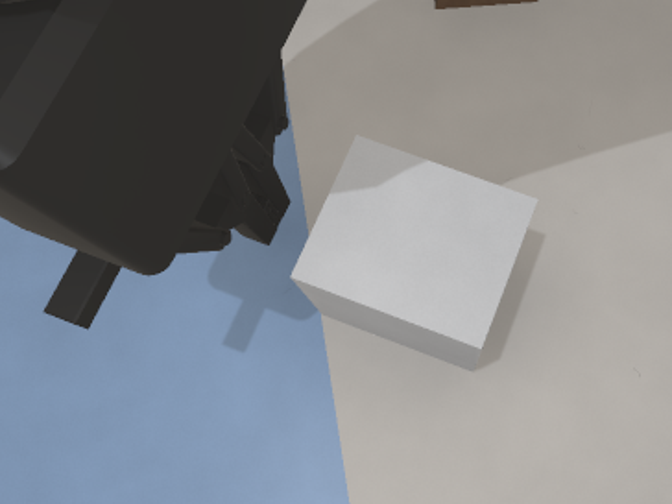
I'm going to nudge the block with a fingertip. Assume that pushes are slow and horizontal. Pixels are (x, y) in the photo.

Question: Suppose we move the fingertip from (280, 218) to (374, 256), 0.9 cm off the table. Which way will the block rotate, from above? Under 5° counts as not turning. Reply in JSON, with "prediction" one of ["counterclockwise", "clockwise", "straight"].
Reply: {"prediction": "straight"}
